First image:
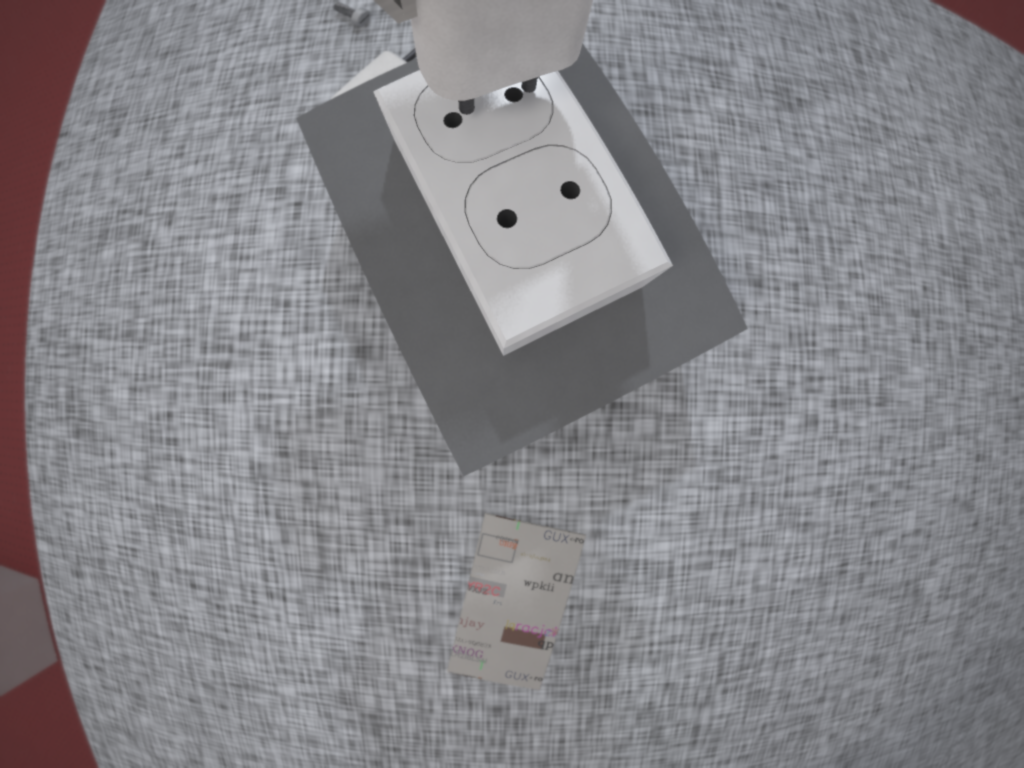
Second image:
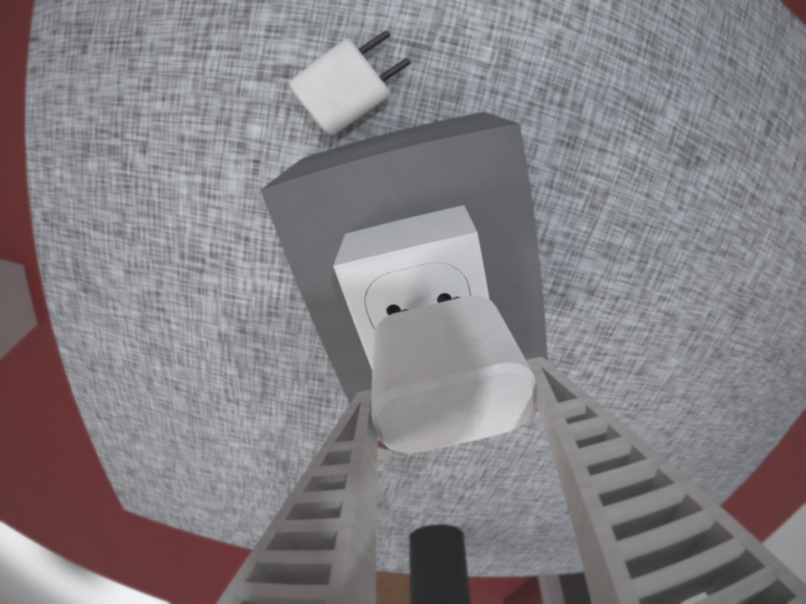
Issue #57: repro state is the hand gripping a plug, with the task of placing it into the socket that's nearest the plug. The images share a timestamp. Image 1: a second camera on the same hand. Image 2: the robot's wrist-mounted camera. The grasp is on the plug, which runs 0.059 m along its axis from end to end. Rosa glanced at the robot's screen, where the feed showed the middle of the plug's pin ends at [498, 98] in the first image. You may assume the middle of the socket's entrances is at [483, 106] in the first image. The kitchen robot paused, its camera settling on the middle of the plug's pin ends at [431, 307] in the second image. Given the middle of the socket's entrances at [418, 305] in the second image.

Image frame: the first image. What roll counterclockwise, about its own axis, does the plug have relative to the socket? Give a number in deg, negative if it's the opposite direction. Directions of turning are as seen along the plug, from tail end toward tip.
-1

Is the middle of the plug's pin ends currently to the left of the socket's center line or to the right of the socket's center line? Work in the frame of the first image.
right

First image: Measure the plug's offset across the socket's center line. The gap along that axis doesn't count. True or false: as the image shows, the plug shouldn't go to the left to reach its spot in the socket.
False

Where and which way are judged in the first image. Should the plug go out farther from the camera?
No

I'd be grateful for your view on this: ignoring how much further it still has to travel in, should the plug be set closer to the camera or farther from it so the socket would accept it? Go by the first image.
closer

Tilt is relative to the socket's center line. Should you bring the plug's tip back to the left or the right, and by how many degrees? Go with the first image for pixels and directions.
The right, 2°

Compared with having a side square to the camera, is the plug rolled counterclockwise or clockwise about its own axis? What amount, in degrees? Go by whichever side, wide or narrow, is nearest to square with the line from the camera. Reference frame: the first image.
27° counterclockwise

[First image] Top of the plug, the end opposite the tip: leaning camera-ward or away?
Away
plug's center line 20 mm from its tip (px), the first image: [500, 52]
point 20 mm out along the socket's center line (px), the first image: [481, 68]
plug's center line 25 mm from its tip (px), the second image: [440, 343]
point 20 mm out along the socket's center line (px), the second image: [420, 336]
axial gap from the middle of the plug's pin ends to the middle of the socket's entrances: 0.0026 m
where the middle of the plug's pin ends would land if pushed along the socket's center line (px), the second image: [430, 304]
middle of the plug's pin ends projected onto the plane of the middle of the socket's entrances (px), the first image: [498, 102]

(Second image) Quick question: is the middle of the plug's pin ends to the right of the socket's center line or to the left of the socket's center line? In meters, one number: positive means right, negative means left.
0.0043

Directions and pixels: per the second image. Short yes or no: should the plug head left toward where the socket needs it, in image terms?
Yes
